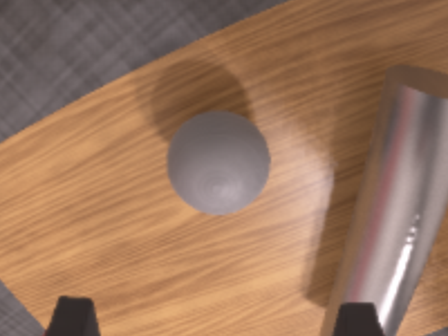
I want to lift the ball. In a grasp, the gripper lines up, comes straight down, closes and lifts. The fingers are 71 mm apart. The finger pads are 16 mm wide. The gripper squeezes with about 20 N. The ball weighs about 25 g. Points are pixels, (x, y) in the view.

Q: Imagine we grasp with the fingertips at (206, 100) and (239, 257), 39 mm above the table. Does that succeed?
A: No
